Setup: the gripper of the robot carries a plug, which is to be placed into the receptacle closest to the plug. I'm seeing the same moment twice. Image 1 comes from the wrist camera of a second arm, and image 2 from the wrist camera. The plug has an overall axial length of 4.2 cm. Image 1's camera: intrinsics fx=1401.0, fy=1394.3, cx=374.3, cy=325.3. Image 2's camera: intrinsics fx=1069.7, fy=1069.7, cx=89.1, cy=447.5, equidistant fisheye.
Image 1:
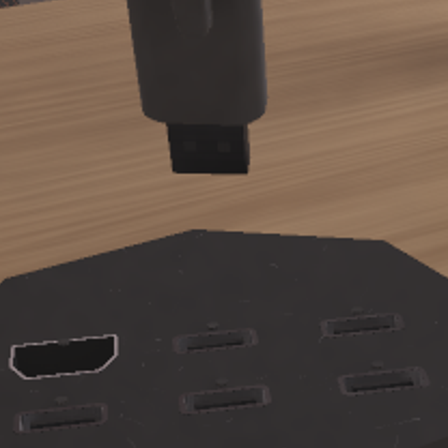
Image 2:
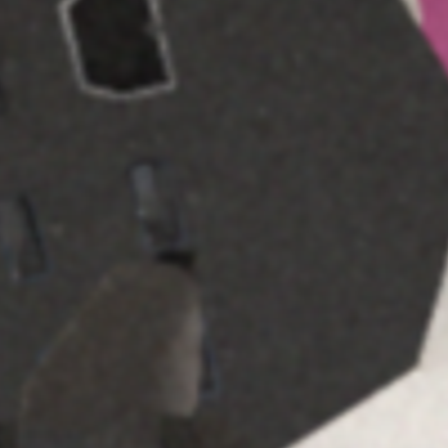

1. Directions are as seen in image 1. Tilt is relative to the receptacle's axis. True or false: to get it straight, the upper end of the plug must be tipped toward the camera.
False
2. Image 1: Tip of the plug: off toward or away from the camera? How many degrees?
Away, 19°
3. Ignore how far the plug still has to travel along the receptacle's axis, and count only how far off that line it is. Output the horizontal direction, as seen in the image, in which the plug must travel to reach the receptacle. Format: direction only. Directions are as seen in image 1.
left
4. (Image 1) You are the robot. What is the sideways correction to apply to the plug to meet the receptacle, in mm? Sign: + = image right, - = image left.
-2.1 mm
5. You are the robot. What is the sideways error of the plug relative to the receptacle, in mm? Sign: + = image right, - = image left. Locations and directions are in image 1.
+2.1 mm
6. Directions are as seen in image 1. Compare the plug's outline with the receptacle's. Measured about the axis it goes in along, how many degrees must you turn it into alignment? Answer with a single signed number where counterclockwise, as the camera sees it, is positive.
+13 degrees
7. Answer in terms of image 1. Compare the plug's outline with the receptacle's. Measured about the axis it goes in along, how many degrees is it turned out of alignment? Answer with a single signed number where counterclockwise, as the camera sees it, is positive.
-13 degrees
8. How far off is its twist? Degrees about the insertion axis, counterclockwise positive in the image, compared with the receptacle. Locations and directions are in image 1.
-13
